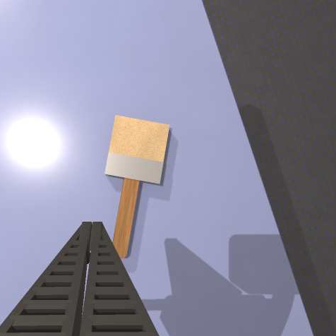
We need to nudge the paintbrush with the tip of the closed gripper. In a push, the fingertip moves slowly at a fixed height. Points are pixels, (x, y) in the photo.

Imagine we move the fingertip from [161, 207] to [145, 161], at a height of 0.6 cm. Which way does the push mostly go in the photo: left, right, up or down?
up

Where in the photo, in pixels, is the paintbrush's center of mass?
[133, 171]

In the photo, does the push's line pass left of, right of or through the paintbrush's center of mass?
Right of it

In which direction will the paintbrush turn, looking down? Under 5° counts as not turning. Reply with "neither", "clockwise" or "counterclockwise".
counterclockwise
